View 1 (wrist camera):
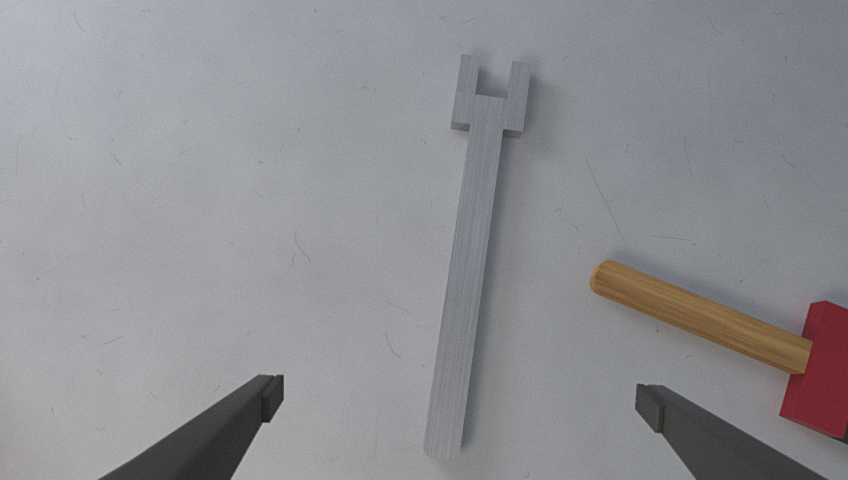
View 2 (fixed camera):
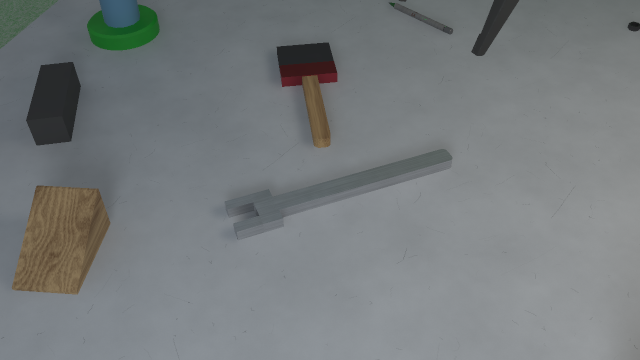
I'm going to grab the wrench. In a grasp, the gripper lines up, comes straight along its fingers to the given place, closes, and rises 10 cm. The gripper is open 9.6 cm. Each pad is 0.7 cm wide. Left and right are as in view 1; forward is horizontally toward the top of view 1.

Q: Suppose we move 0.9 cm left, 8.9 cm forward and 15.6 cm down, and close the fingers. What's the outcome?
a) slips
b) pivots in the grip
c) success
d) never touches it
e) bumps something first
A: c

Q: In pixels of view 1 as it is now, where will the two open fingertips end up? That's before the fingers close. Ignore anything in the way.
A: [339, 220] and [511, 224]

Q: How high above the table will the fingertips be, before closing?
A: 0.7 cm

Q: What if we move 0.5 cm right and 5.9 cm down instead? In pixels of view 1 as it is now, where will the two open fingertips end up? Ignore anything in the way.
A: [333, 385] and [593, 391]

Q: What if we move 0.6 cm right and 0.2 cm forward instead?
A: [306, 377] and [655, 386]

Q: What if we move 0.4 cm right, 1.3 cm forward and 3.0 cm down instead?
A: [319, 344] and [612, 351]
